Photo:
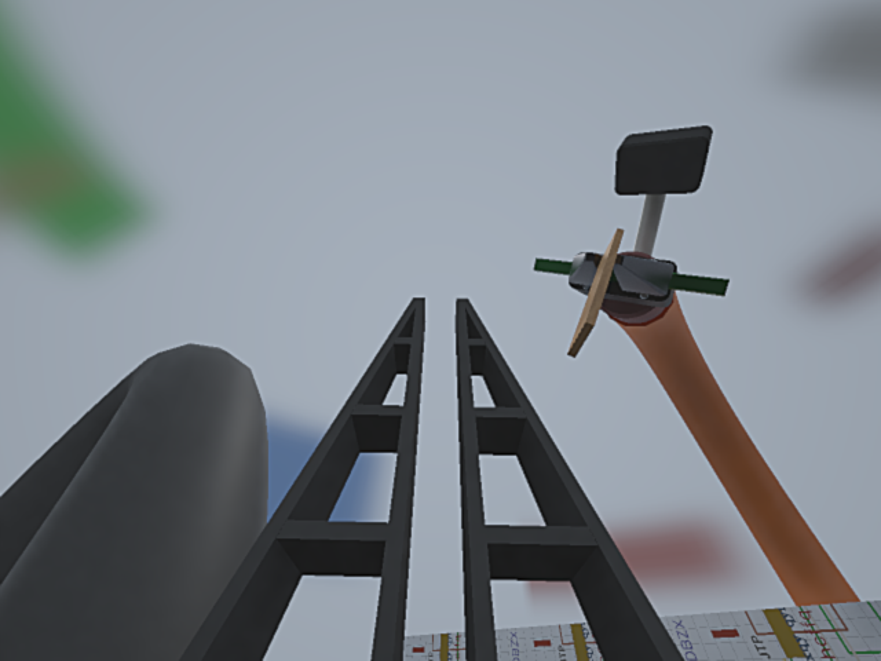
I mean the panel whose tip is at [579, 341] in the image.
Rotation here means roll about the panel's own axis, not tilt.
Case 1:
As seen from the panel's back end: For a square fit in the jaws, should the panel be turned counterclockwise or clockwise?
clockwise
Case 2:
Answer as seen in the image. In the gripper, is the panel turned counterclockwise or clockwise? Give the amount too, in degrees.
19° clockwise
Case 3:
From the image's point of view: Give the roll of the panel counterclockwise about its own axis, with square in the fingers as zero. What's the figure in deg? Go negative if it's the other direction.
-19
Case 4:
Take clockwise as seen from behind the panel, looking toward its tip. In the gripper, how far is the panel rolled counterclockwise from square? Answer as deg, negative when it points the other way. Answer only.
+19
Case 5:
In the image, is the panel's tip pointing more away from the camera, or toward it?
toward
